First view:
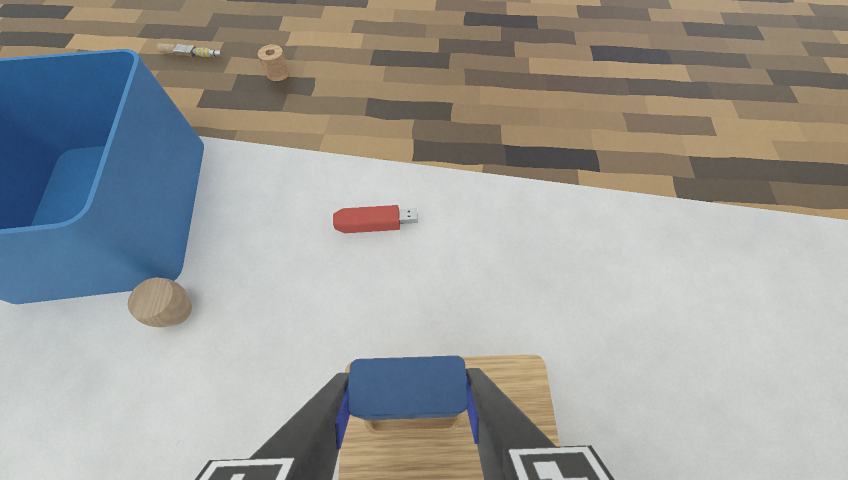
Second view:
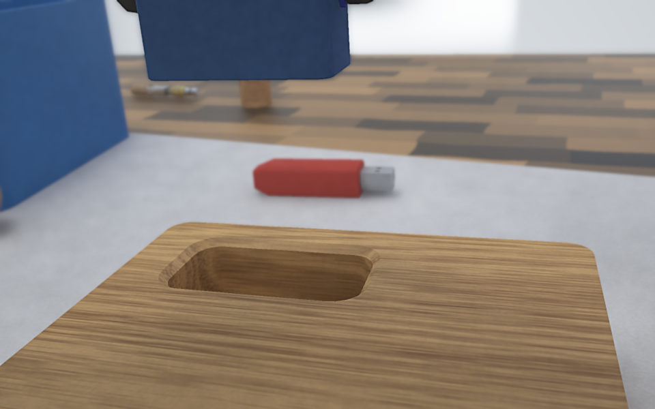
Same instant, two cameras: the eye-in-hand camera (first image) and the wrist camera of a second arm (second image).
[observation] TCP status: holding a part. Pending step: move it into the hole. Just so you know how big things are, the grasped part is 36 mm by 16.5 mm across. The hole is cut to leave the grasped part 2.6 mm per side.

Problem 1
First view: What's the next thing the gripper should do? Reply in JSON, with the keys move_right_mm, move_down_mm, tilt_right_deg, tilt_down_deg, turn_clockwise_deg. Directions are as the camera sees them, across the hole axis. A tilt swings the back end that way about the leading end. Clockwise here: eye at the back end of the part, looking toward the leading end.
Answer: {"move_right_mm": 0.0, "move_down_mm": 0.0, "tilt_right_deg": 0, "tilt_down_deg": 0, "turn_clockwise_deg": 0}
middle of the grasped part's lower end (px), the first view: (410, 394)
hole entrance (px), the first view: (412, 403)
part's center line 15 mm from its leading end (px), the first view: (409, 389)
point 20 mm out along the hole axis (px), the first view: (411, 399)
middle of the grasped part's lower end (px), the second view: (250, 72)
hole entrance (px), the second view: (270, 265)
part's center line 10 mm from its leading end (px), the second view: (244, 17)
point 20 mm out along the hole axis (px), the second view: (261, 175)
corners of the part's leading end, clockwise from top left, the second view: (142, 81), (184, 66), (353, 63), (331, 80)
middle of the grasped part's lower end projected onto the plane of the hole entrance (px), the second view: (270, 265)
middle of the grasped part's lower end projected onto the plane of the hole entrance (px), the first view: (412, 403)
